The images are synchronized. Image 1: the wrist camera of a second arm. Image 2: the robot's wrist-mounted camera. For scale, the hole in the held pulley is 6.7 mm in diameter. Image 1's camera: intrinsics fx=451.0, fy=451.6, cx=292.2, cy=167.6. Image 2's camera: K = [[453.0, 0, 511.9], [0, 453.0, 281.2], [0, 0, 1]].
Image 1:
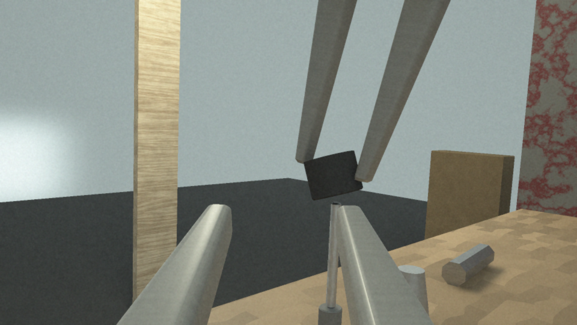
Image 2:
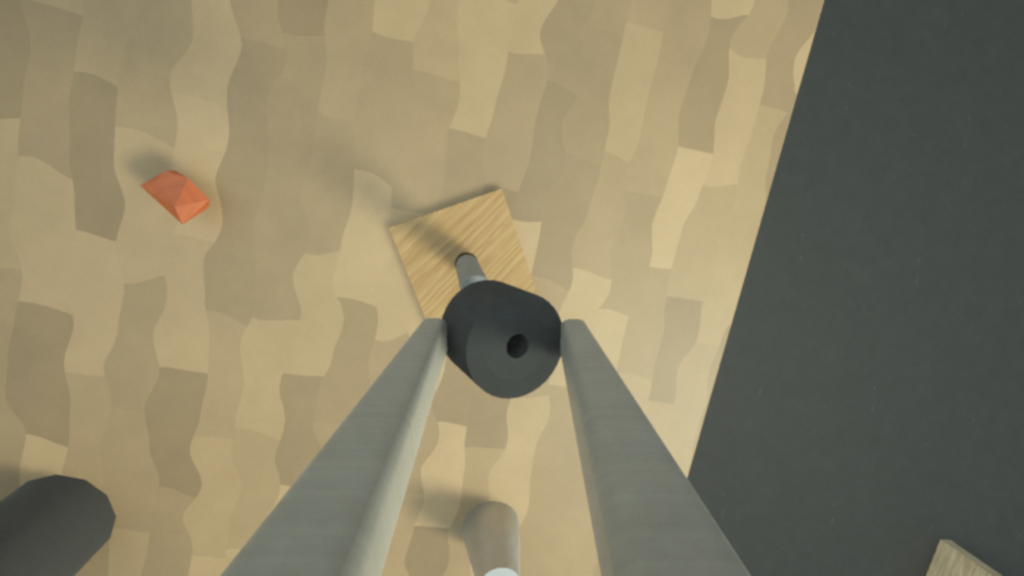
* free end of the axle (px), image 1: (336, 202)
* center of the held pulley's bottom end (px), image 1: (337, 194)
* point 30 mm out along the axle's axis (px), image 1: (339, 149)
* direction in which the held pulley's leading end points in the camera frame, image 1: [0.23, 0.97, -0.05]
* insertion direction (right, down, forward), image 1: [-0.04, 0.99, 0.11]
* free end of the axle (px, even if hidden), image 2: (490, 330)
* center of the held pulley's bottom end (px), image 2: (484, 326)
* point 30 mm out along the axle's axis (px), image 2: (502, 365)
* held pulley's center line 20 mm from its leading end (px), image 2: (514, 344)
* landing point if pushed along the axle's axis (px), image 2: (483, 321)
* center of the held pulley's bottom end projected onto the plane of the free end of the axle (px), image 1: (337, 203)
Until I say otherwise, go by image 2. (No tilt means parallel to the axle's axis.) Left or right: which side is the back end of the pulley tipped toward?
Right
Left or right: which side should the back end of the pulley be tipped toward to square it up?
Left
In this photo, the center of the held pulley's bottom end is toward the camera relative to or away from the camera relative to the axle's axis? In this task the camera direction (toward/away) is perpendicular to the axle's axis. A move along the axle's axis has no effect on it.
toward
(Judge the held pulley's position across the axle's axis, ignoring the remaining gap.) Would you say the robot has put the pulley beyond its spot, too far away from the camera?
No
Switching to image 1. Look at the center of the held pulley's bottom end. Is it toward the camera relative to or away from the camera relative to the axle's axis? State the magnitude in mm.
toward, 3.7 mm
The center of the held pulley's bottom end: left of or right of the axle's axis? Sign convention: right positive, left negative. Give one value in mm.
+0.6
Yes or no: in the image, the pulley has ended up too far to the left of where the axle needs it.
No
